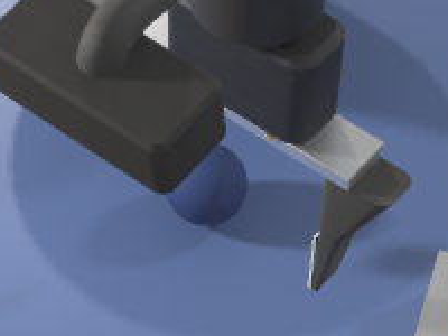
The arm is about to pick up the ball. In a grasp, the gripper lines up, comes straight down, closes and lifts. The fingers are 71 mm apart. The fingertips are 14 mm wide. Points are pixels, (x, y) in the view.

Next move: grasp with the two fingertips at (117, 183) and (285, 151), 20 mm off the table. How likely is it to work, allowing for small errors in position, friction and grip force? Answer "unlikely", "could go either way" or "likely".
likely
